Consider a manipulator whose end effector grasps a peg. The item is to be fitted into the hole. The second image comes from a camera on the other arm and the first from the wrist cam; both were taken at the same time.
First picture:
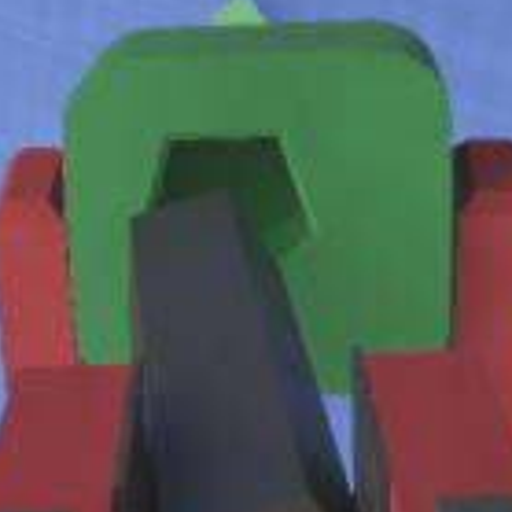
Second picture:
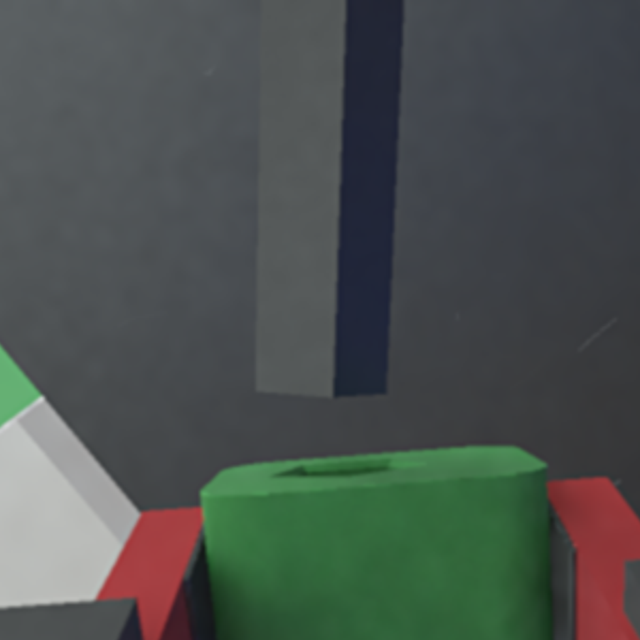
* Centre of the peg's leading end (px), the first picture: [196, 265]
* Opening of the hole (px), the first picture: [227, 211]
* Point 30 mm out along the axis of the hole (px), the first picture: [211, 285]
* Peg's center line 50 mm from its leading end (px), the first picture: [232, 451]
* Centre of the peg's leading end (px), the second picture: [317, 390]
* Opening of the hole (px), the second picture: [347, 468]
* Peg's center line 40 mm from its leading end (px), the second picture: [327, 39]
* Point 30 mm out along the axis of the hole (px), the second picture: [327, 226]
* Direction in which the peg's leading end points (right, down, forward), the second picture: [-0.05, 0.96, 0.27]
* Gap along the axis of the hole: 10.2 mm
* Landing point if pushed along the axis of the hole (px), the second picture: [324, 472]
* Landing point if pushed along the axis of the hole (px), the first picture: [202, 241]
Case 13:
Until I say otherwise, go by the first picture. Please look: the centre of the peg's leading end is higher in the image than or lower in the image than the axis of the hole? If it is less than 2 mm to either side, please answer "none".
Lower
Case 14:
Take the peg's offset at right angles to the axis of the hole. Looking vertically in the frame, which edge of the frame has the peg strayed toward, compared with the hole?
The bottom edge
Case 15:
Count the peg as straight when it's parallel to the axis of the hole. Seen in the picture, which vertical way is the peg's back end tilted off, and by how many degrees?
Down, 3°
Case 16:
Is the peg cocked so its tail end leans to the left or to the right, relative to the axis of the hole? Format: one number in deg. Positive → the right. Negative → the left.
7
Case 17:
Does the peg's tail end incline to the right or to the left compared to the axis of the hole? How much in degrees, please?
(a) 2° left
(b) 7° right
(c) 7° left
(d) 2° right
b
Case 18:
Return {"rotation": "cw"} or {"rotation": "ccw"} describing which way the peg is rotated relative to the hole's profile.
{"rotation": "ccw"}
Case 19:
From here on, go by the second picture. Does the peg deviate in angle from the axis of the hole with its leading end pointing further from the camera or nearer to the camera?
Further
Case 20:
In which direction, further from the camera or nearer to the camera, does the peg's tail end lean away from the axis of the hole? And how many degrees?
Nearer, 3°
